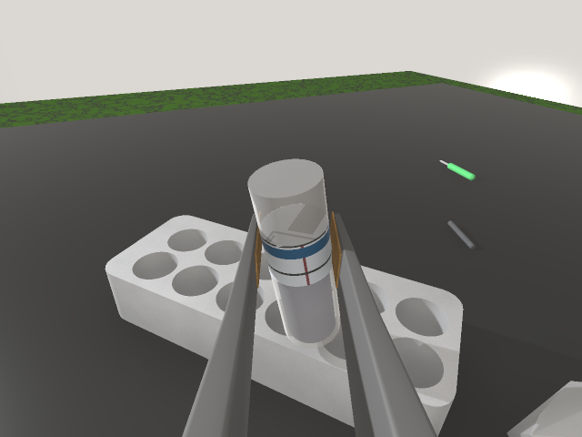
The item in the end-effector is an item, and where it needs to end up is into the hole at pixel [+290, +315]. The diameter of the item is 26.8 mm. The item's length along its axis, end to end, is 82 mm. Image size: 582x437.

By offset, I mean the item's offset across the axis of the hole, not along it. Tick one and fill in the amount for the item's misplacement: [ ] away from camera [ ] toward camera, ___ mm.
Toward camera, 13.6 mm

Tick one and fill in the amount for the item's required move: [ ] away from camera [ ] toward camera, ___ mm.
Away from camera, 13.6 mm

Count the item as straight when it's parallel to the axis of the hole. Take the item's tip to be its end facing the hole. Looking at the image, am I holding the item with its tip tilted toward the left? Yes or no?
No

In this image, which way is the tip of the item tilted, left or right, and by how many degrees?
Right, 9.5 degrees

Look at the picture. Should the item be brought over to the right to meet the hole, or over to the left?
left

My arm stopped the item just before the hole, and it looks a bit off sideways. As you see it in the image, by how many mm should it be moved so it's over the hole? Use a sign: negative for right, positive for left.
+11.0 mm

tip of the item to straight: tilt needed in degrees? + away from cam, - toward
-5.3°
